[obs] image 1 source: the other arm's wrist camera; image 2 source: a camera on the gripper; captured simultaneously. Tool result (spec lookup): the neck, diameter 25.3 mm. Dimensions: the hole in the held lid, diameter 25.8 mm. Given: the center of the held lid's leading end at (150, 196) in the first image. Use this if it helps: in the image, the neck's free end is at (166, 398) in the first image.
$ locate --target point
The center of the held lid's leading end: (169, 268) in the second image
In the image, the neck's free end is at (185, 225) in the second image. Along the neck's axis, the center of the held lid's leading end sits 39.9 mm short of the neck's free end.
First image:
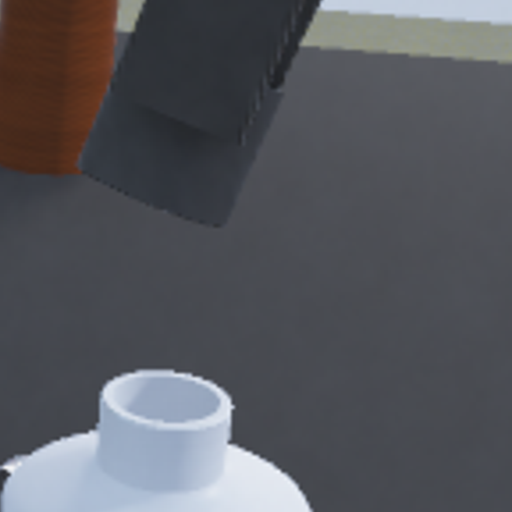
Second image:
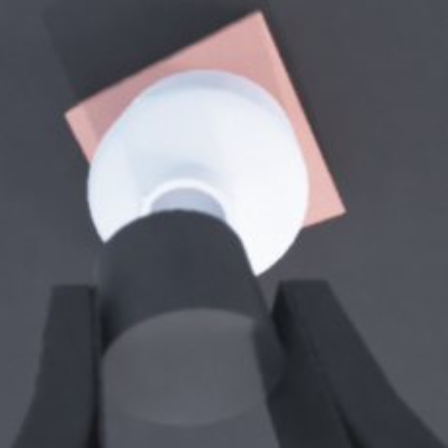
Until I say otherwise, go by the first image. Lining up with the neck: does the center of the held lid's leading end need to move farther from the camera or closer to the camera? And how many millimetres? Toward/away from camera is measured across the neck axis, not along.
closer, 0.6 mm
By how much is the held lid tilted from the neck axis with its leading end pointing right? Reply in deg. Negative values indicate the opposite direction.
-18
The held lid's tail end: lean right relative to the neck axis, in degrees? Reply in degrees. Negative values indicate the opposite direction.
+18
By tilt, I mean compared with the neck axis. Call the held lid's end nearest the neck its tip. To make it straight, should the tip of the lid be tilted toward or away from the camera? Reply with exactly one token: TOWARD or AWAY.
AWAY
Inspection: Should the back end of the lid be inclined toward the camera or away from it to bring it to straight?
The back end should be inclined 12° toward the camera.
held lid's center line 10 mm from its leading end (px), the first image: (172, 144)
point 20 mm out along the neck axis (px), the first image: (175, 302)
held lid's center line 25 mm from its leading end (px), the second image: (190, 371)
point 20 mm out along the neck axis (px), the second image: (178, 256)
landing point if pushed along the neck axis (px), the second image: (185, 201)
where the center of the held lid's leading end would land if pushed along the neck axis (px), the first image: (133, 393)
